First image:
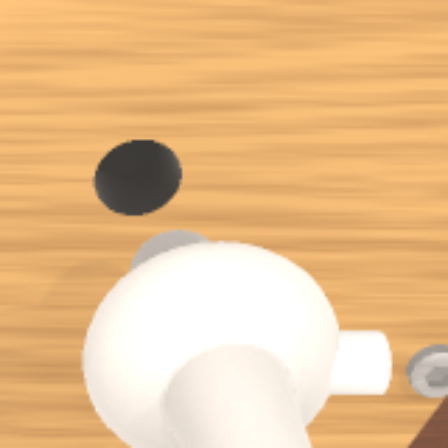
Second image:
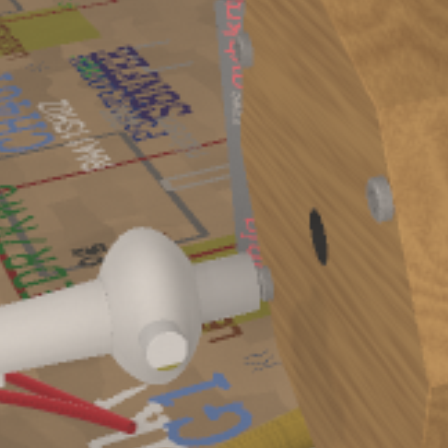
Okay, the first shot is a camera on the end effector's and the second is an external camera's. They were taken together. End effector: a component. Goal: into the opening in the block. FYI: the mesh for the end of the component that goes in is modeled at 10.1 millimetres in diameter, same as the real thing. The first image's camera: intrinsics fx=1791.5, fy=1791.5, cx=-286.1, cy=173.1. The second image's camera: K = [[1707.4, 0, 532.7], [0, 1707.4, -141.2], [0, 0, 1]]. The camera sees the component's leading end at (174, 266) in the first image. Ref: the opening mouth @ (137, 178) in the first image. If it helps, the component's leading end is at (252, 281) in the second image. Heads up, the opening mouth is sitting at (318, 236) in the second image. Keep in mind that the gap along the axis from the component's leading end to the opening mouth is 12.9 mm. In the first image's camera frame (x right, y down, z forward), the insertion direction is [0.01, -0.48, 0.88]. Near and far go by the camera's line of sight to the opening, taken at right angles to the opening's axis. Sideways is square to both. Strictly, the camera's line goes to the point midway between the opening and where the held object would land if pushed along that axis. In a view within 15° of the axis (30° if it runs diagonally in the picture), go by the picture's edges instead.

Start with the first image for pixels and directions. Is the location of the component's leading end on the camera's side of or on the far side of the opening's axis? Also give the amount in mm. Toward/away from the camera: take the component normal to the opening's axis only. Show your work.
The first image: tip at (174, 266), opening at (137, 178)
The second image: tip at (252, 281), opening at (318, 236)
Let g be the gap along the axis, d the offset away from the first image's camera, and s the offset to the right in the first image
s ≈ 0.1 mm
In the first image it looks 10.7 mm out along the axis: 0.51 g + 0.86 d = 10.7
In the second image it looks 12.5 mm out along the axis: 0.97 g - 0.24 s = 12.5
Solving: g = 12.9 mm, d = 4.8 mm
=> far side, 4.8 mm
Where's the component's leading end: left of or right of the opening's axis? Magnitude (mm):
right, 0.1 mm
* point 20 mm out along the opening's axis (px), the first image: (173, 266)
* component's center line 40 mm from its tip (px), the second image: (14, 337)
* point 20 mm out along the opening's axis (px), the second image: (206, 262)
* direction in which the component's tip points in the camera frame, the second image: [0.91, -0.13, 0.39]
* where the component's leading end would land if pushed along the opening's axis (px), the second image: (324, 264)
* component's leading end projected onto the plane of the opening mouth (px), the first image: (151, 210)
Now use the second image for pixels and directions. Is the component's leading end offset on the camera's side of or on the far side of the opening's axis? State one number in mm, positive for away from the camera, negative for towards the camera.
0.0
